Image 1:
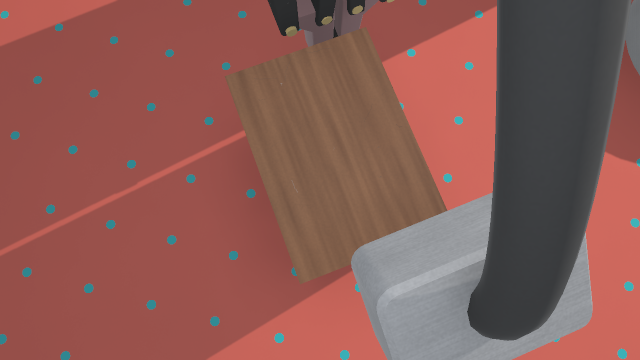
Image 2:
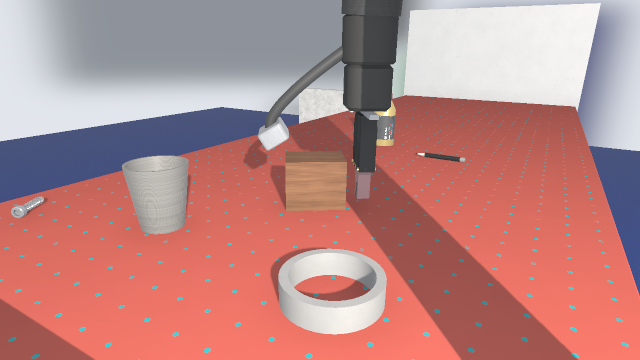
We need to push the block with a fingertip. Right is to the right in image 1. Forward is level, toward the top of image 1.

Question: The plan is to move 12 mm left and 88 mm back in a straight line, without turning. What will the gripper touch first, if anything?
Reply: The block
